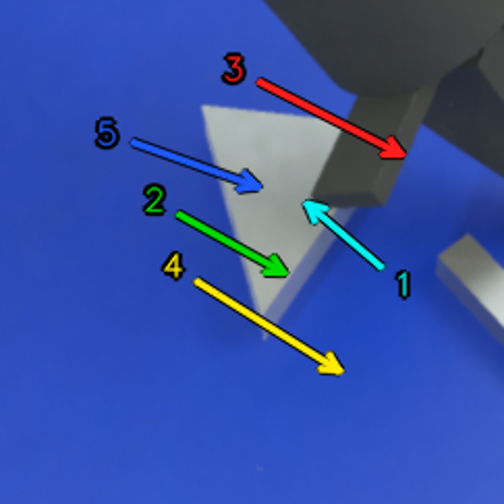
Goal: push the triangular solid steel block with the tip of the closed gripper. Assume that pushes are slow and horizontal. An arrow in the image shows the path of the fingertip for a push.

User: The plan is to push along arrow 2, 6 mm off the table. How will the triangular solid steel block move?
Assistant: It slides, and turns counterclockwise by about 25° (seen from above).

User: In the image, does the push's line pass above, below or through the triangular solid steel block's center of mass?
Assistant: Below it

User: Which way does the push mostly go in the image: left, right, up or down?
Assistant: right

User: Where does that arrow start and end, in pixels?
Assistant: From [179, 214] to [283, 272]
